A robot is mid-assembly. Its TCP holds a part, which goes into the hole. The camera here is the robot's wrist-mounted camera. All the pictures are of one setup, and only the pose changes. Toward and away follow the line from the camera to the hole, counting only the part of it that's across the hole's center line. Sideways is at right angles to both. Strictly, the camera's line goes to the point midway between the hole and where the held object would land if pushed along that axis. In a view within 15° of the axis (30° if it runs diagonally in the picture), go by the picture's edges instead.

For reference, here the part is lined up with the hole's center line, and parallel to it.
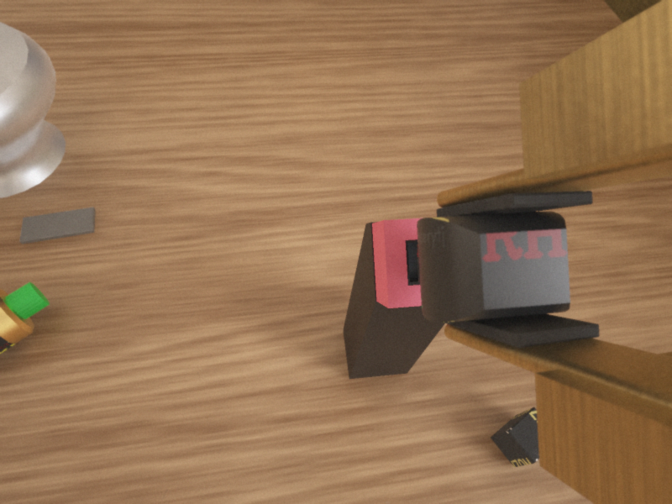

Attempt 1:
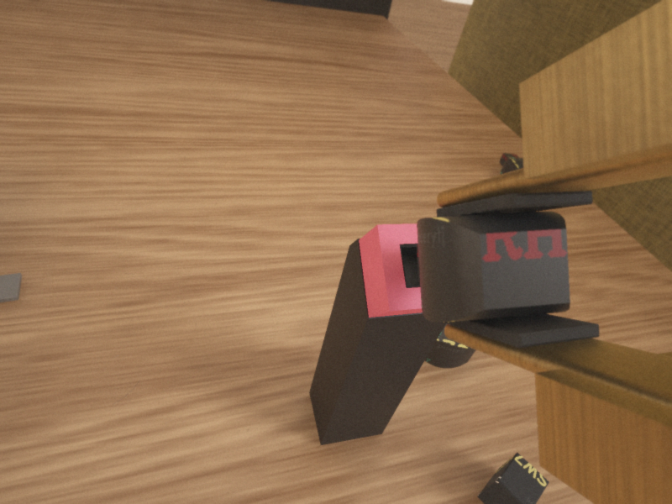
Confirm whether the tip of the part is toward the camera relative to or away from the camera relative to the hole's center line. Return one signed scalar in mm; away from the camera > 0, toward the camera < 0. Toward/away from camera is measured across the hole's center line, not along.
0.5
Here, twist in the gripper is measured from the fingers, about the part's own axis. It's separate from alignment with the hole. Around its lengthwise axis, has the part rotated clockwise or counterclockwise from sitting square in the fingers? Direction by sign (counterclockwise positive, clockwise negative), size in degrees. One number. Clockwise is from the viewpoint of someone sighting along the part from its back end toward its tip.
0
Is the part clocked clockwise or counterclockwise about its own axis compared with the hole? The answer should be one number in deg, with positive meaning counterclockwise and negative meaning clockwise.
0
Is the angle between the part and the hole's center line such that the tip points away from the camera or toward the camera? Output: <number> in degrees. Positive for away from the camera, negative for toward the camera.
15
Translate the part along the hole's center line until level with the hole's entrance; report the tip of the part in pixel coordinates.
(431, 264)
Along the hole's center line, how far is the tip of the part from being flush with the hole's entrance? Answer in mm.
4.0 mm

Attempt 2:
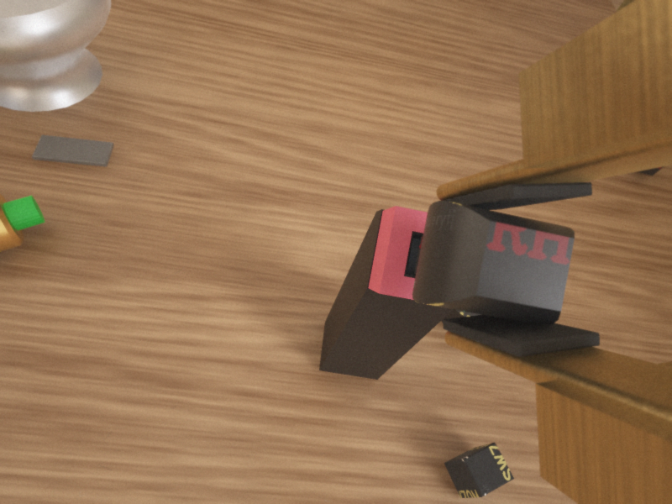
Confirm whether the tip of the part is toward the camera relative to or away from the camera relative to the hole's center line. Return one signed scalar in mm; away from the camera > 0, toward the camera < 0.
0.0
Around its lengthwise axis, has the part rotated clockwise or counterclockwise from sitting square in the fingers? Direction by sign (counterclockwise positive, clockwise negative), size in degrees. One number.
-14
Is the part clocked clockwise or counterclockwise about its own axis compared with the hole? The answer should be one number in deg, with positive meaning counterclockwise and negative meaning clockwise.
0
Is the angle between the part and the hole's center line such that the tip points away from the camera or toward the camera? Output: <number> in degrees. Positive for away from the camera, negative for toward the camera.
0
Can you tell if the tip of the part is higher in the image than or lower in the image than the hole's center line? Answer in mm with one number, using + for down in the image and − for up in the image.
0.1
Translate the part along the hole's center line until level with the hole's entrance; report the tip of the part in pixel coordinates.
(437, 259)
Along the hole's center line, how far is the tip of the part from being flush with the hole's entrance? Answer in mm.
0.2 mm

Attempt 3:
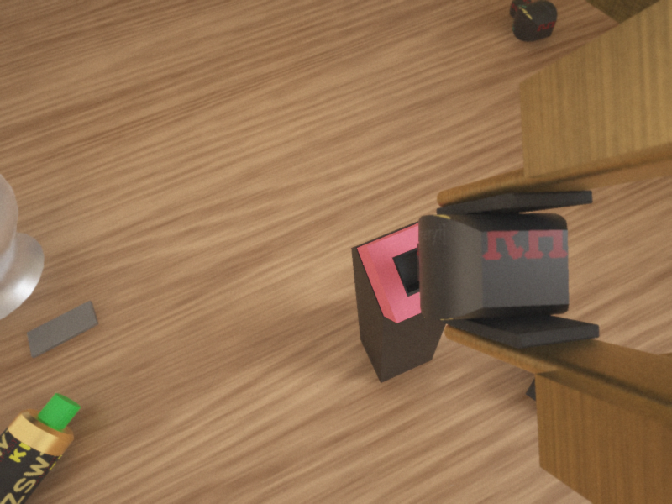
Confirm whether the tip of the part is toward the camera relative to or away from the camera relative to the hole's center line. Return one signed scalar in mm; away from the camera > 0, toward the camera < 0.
0.1
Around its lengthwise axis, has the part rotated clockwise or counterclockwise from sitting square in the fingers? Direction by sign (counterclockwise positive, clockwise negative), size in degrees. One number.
-2
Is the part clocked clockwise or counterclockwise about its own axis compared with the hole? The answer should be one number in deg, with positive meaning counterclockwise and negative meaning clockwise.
-20
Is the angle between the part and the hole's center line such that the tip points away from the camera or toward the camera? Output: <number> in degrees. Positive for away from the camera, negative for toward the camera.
1
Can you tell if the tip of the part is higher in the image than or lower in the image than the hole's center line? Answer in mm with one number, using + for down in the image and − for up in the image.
-1.8
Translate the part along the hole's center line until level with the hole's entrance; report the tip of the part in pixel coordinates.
(426, 260)
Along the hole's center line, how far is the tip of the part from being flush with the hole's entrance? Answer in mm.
10.0 mm

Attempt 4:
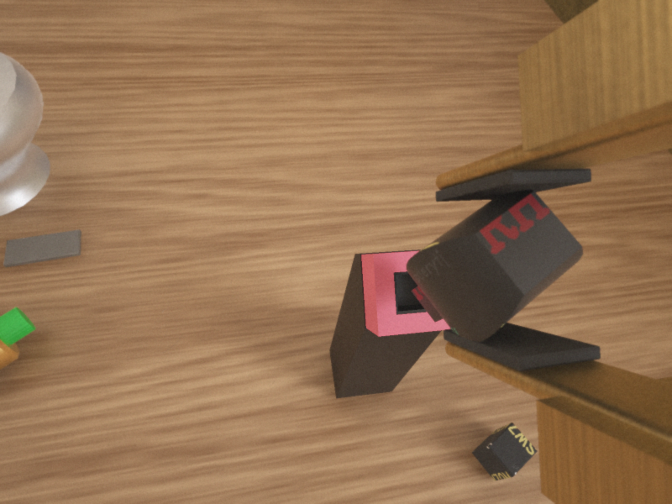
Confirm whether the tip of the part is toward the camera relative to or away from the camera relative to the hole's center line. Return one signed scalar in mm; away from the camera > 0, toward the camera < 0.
-0.3
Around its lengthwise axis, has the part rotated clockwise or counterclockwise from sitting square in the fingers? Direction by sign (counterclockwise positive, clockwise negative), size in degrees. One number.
29
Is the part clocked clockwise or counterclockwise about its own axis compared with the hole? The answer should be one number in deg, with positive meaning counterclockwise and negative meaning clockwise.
30
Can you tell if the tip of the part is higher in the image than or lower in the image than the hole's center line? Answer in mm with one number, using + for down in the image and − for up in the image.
0.1
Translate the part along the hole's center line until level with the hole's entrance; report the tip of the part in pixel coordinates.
(421, 291)
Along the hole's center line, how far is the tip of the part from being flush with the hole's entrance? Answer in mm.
12.0 mm

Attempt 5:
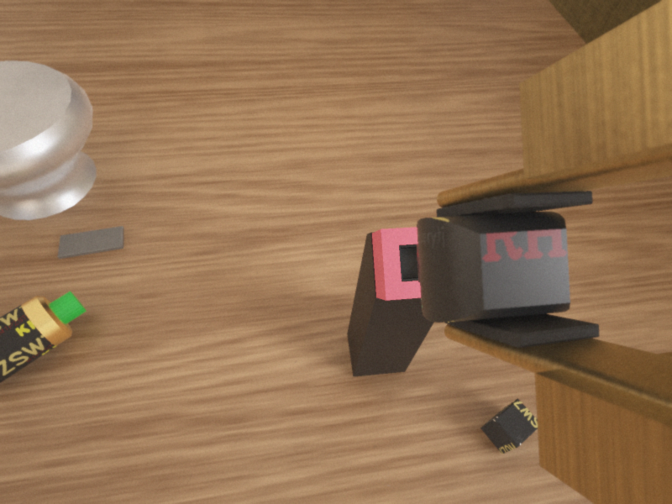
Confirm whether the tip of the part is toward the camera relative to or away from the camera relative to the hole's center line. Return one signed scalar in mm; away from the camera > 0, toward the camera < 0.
-5.7
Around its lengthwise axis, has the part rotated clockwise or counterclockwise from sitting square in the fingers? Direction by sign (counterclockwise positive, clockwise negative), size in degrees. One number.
0
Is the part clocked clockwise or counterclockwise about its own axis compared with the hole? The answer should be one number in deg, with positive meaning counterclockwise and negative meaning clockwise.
0
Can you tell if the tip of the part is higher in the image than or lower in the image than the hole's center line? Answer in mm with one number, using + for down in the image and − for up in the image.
0.1
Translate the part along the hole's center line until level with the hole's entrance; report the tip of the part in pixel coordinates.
(409, 263)
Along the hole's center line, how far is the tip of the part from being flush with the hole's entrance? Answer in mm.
29.6 mm

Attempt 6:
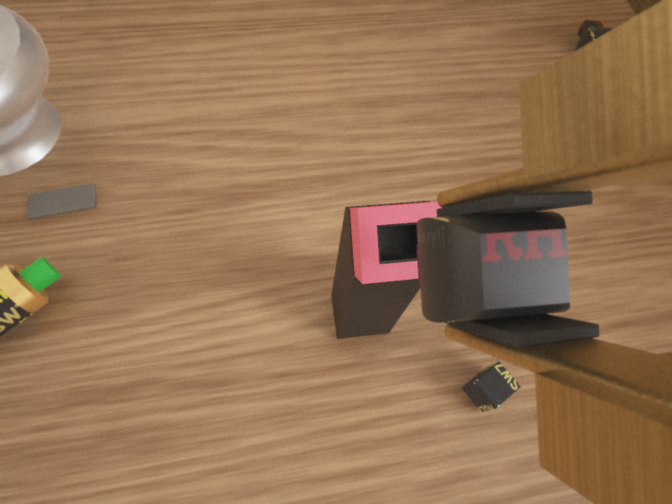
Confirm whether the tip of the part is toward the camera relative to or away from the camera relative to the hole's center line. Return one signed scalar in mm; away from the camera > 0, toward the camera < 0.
4.8
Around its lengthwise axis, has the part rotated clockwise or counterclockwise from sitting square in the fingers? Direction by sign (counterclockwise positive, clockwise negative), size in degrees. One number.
0
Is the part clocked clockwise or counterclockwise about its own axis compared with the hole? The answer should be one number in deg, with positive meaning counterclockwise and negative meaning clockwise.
-1
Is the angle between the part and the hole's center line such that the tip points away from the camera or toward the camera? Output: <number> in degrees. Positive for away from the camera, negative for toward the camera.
2
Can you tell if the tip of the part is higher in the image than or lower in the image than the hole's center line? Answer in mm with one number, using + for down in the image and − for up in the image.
2.0
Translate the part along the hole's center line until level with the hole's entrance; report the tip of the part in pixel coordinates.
(415, 252)
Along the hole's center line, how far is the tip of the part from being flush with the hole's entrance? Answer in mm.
21.7 mm

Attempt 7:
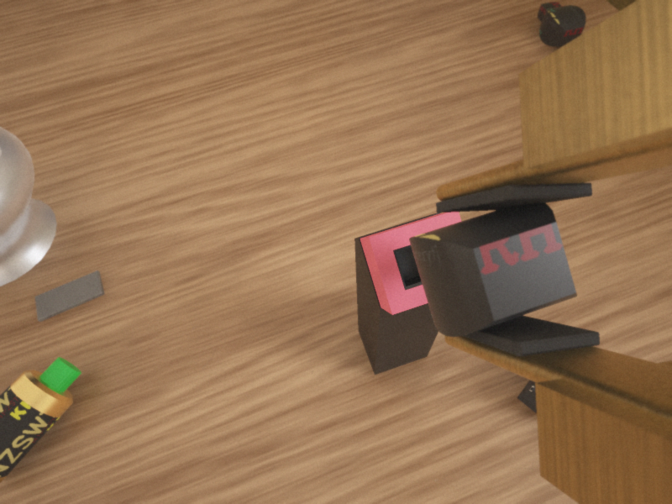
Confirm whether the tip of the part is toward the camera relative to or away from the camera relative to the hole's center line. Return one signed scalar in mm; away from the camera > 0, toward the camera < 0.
0.0
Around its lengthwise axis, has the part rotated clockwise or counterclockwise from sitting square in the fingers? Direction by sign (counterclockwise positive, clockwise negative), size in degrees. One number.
14
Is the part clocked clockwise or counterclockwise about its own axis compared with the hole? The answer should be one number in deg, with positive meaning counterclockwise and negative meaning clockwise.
0
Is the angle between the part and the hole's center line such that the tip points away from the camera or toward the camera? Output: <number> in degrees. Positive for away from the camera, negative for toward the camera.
0
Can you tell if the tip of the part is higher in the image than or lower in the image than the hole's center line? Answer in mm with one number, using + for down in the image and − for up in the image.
-0.2
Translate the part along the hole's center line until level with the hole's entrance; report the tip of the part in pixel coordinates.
(425, 261)
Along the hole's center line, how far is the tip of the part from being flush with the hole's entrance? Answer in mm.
11.6 mm
